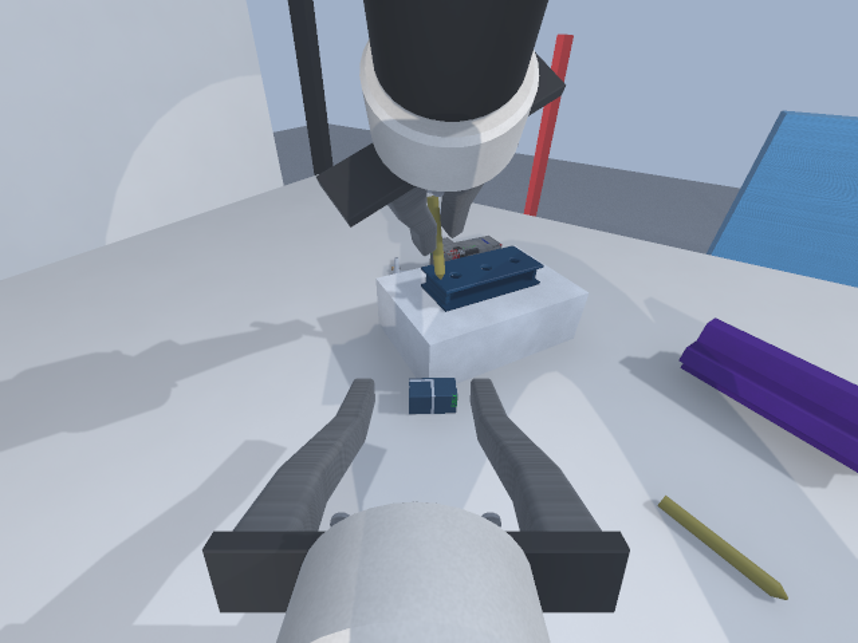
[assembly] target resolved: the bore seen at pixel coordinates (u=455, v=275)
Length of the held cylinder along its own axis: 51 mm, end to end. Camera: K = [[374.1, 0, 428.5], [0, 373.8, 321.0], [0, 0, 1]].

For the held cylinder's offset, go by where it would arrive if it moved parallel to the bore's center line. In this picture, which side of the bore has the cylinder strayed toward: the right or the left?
It has strayed toward the left.

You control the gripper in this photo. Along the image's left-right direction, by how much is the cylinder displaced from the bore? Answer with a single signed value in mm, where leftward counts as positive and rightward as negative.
+9.3 mm

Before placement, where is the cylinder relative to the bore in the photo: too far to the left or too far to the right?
It's too far to the left.

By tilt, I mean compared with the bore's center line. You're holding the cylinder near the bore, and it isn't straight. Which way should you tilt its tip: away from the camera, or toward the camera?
away

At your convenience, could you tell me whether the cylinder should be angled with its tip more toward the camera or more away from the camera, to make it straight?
Away

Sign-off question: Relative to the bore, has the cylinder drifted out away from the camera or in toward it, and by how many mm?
In toward the camera, 6.1 mm

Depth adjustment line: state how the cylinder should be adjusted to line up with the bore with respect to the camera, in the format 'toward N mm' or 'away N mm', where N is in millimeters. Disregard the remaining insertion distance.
away 6.1 mm

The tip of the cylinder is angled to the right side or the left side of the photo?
It is angled to the right side.

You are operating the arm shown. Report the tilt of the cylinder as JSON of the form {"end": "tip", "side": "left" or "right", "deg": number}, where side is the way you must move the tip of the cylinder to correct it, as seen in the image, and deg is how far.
{"end": "tip", "side": "left", "deg": 8}
